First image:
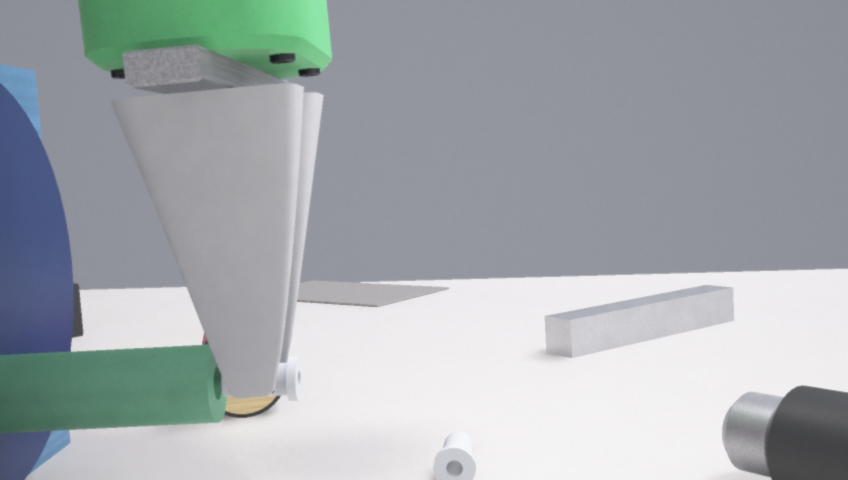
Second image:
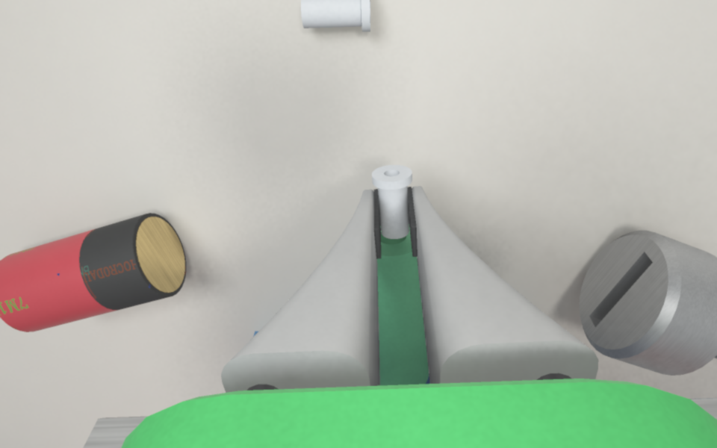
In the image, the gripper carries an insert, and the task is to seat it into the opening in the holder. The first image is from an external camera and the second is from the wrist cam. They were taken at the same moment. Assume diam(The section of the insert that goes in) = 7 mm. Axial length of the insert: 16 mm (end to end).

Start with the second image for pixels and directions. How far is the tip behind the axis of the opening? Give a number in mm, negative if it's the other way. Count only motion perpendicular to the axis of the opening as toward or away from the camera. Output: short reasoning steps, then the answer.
The second image: tip at x=395, y=231, opening at x=392, y=236
The first image: tip at x=225, y=380, opening at x=217, y=383
Let g be the gap along the axis, d the offset away from the second image's camera, and s the offset to the right in the second image
s ≈ 0.8 mm
In the second image it looks 1.1 mm out along the axis: 0.83 g + 0.56 d = 1.1
In the first image it looks -0.6 mm across the axis (down is positive): 0.97 d + 0.23 s = -0.6
Solving: g = 1.9 mm, d = -0.8 mm
=> -0.8

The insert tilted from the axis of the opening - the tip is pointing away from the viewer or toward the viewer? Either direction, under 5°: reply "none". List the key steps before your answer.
Tip at x=395, y=231
10 mm back along its center line: x=393, y=196
If it were straight, that would be at x=393, y=196
The difference has a component of 0.7 px away from the viewer
At about 2.05 px/mm, that's 0.7 / 2.05 = 0.3 mm
Its tail end leans asin(0.3 / 10) = 2° that way, so its tip points toward the viewer
=> none
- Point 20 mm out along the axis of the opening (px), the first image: x=309, y=378
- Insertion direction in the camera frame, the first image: [-1.00, 0.06, 0.04]
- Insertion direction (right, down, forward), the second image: [0.09, 0.84, 0.53]
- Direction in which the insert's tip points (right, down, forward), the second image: [0.09, 0.86, 0.50]
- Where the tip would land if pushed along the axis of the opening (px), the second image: x=395, y=237
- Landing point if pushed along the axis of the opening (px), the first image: x=216, y=380

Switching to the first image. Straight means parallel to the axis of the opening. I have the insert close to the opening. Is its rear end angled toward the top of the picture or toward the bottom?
Bottom

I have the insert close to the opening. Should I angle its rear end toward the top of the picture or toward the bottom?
Top
